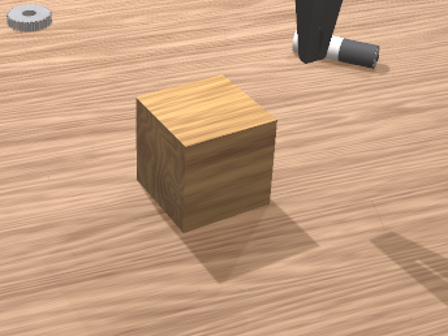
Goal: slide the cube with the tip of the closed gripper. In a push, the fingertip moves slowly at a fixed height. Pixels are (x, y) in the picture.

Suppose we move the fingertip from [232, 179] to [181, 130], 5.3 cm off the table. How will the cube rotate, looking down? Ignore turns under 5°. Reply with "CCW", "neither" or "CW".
CW
